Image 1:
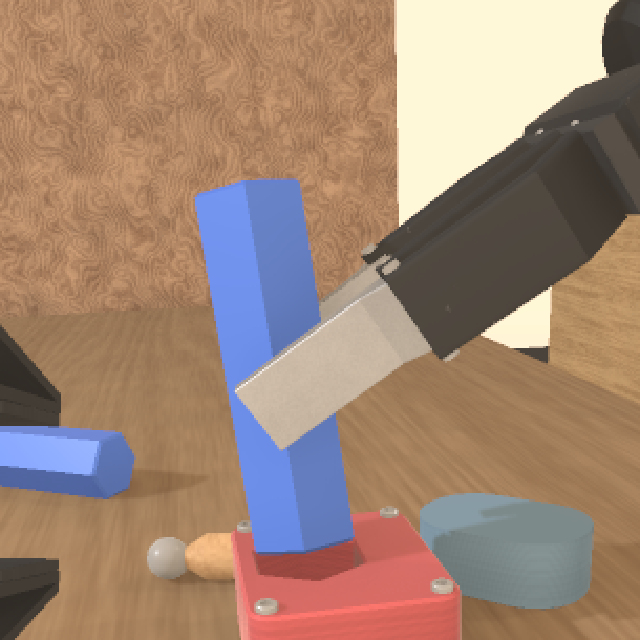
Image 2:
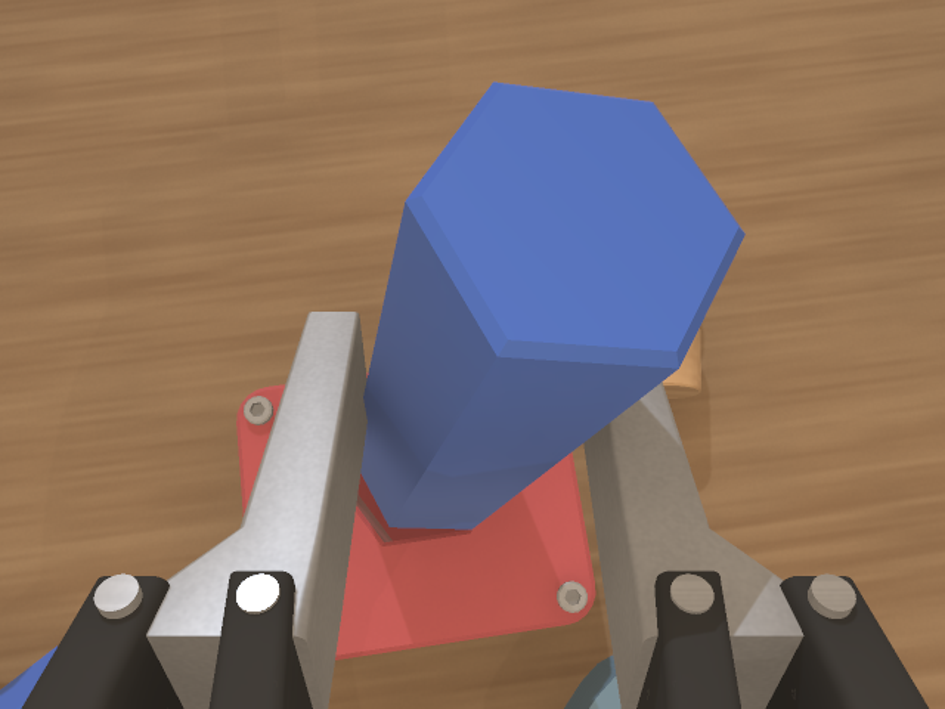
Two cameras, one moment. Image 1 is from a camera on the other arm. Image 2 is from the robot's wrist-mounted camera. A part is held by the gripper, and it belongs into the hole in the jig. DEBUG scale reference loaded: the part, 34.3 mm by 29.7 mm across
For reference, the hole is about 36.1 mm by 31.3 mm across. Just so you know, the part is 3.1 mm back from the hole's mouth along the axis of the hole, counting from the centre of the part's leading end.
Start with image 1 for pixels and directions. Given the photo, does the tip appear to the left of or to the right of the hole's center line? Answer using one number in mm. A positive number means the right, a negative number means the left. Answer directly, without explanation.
-0.5

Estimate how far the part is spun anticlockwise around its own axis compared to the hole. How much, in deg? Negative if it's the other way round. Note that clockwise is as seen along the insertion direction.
-9

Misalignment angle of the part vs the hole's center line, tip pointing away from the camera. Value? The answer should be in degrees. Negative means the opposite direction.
-11

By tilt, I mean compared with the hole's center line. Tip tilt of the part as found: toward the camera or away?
As found, the tip is tilted 11° toward the camera.

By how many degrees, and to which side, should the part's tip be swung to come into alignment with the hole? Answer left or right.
6 degrees, left

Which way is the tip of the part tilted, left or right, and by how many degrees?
Right, 6 degrees

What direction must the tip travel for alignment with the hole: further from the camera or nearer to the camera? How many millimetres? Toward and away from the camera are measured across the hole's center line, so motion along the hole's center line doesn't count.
3.4 mm nearer

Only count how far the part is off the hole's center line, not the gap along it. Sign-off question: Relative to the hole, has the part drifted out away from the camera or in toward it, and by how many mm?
Out away from the camera, 3.4 mm
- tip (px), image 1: (306, 543)
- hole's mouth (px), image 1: (308, 556)
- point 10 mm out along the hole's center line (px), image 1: (306, 525)
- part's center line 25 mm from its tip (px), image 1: (293, 462)
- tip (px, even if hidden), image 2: (431, 459)
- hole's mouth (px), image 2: (416, 463)
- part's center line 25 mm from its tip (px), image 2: (450, 428)
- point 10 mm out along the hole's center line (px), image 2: (413, 457)
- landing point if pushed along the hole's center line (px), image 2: (432, 460)
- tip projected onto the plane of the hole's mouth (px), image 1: (306, 552)

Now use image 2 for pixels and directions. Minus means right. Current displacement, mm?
-3.4 mm
